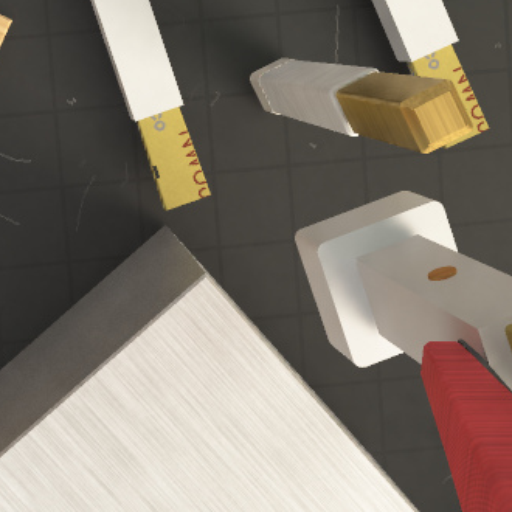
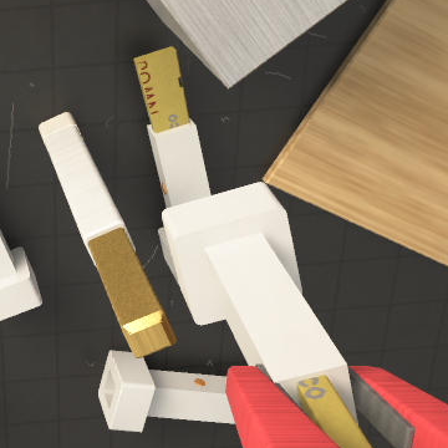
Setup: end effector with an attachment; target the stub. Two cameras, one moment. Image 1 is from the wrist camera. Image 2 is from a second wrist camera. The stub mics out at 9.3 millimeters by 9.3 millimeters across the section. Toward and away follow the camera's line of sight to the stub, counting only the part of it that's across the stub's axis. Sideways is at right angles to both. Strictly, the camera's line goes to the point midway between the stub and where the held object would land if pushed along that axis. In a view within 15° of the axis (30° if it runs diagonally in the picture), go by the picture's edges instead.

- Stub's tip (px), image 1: x=440, y=117
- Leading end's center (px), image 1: x=370, y=268
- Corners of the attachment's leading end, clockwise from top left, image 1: x=291, y=231, x=410, y=187, x=447, y=304, x=331, y=349
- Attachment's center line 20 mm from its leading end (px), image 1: x=423, y=298
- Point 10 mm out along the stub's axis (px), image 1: x=465, y=122
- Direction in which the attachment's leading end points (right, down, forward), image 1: [-0.09, -0.09, 0.99]
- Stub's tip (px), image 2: x=151, y=339
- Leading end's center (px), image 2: x=222, y=239
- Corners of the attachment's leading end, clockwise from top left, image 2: x=159, y=209, x=265, y=179, x=284, y=267, x=182, y=295
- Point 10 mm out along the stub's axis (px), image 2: x=164, y=369
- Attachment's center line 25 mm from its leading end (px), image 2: x=262, y=309
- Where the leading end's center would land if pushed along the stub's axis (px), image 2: x=221, y=236
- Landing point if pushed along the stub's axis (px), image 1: x=368, y=267
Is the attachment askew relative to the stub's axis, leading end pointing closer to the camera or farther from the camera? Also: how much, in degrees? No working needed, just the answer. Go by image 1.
3 degrees closer
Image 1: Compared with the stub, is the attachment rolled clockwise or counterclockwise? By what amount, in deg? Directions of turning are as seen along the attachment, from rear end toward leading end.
7 degrees clockwise
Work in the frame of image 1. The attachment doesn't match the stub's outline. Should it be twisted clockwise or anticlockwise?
anticlockwise
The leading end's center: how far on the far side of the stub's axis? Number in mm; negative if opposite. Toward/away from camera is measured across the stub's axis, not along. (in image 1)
-1.1
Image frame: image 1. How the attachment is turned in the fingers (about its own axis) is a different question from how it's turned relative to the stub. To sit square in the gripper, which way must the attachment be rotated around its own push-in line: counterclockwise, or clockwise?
It must be rotated clockwise, by 20 degrees.
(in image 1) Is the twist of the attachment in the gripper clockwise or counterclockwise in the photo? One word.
counterclockwise
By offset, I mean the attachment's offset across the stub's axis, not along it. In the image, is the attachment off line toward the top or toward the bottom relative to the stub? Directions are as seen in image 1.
Toward the bottom
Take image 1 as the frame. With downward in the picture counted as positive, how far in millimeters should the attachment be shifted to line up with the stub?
-26.1 mm
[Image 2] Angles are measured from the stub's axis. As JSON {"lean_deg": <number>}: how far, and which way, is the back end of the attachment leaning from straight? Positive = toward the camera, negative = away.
{"lean_deg": 2}
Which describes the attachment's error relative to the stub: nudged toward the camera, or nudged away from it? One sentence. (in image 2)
It's nudged toward the camera.
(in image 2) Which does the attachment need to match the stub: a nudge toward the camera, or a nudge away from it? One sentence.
It needs a nudge away from the camera.
